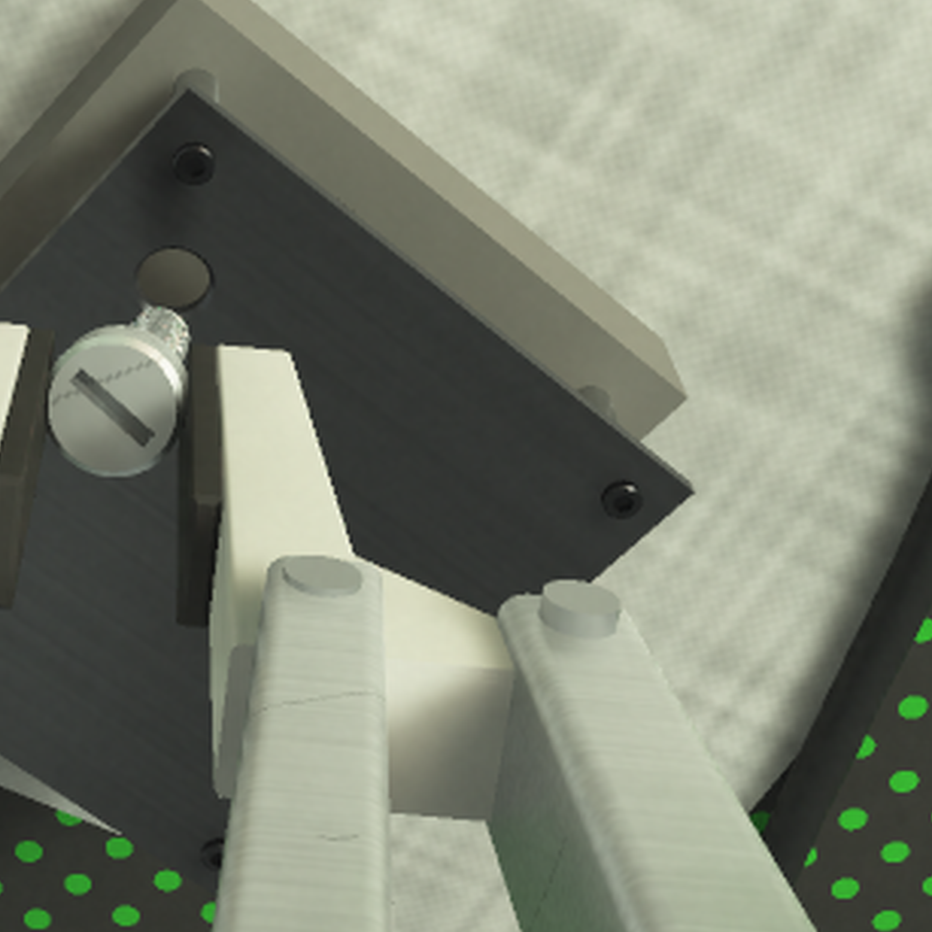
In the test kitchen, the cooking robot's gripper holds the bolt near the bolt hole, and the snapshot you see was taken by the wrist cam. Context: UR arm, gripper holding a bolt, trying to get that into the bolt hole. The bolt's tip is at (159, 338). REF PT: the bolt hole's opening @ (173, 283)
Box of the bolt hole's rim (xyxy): [137, 251, 209, 316]
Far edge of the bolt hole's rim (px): (172, 316)
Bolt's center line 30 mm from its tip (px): (116, 401)
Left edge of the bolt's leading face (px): (129, 336)
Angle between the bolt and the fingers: 10°
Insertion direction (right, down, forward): [0.01, -0.43, 0.90]
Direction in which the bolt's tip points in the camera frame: [0.10, -0.11, 0.99]
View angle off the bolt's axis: 12°
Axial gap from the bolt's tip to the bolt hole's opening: 12.3 mm
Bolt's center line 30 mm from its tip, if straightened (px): (150, 516)
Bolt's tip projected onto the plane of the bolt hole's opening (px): (162, 279)

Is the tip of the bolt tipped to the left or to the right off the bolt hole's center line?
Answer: Right

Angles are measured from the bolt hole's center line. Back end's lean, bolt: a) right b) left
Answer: b

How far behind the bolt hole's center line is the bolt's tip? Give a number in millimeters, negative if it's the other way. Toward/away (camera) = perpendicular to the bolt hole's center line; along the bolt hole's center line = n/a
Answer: -0.4

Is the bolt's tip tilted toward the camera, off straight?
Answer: No.

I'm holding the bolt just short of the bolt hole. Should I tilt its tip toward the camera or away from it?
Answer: Toward the camera.
